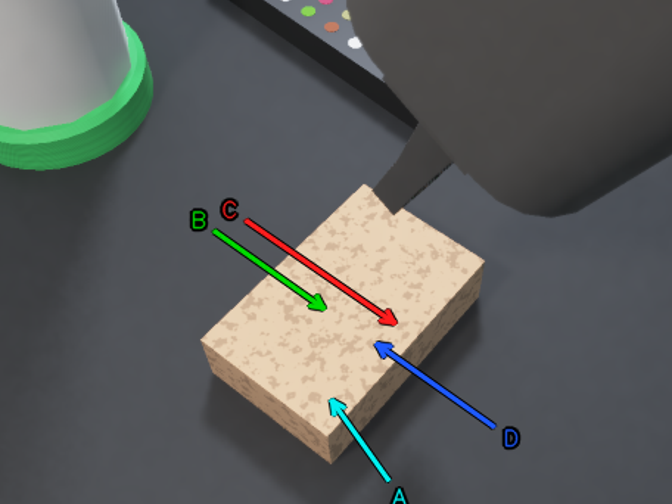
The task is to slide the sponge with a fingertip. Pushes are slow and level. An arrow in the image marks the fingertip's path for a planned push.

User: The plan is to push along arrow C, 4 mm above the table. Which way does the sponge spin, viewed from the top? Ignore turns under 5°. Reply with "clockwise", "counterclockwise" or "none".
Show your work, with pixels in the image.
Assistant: The push goes from (246, 221) to (393, 322).
In the image, it goes mostly right.
The center of mass is at (348, 316). Projected to the push's height, it's at (349, 328).
The push's line passes above the center of mass.
Pushing right, above the center of mass, turns it clockwise.
Answer: clockwise
